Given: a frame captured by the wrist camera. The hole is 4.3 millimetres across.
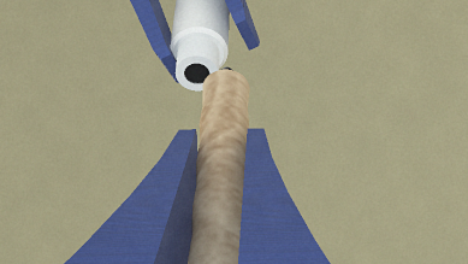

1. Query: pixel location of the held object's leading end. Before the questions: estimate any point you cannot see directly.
[226, 71]
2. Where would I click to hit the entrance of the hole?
[197, 73]
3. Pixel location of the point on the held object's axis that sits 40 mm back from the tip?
[219, 231]
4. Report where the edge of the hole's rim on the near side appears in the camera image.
[197, 63]
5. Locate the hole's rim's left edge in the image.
[184, 72]
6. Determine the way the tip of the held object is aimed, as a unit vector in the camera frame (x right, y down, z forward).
[-0.03, -0.61, 0.79]
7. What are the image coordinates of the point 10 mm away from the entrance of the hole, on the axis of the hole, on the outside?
[194, 108]
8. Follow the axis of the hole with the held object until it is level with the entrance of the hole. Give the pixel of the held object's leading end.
[227, 66]
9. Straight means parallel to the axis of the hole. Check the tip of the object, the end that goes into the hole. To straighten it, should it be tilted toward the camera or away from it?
Toward the camera
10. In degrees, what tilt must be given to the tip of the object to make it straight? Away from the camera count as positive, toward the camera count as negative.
-2°
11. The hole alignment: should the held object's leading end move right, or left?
left
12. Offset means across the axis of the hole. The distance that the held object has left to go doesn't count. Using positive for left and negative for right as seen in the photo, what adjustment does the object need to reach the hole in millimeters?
+5 mm
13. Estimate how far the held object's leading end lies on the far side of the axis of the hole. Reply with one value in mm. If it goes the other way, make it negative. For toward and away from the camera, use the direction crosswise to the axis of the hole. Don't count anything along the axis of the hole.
-2
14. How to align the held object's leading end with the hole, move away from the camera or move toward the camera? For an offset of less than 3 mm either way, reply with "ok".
ok
